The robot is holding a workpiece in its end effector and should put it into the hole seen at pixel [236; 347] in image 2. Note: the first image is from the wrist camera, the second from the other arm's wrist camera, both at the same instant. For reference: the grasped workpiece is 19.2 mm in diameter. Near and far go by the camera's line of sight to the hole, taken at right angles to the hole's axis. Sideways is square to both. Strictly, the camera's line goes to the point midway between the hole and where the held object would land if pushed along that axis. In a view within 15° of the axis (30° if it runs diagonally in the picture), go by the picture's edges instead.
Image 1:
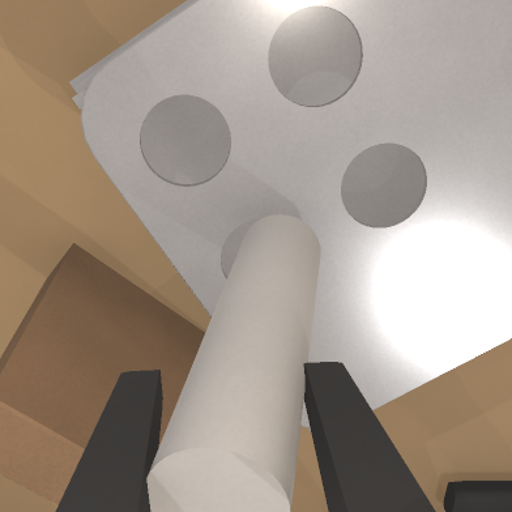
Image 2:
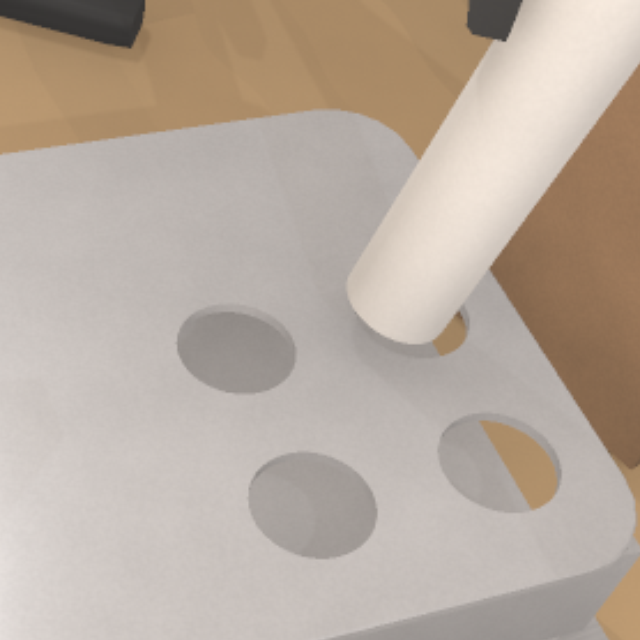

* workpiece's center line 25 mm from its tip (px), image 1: [268, 299]
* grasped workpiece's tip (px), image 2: [396, 302]
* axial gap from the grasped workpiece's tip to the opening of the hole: 6 mm
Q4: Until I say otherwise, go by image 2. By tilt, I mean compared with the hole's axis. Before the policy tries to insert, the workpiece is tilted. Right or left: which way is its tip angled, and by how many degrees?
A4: Left, 12 degrees
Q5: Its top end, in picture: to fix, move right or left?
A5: left
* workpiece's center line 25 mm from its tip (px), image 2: [467, 196]
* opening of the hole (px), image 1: [384, 186]
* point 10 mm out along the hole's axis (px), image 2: [246, 307]
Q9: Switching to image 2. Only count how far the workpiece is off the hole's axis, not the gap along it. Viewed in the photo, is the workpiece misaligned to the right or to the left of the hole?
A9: Right
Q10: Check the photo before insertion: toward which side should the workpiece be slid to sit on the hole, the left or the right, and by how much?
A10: The left, 25 mm
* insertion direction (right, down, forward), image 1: [-0.05, -0.42, 0.91]
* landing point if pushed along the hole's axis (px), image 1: [278, 243]
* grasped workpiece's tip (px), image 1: [281, 251]
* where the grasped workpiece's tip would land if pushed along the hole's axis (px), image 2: [388, 324]
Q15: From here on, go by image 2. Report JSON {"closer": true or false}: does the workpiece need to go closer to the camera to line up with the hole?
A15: {"closer": true}
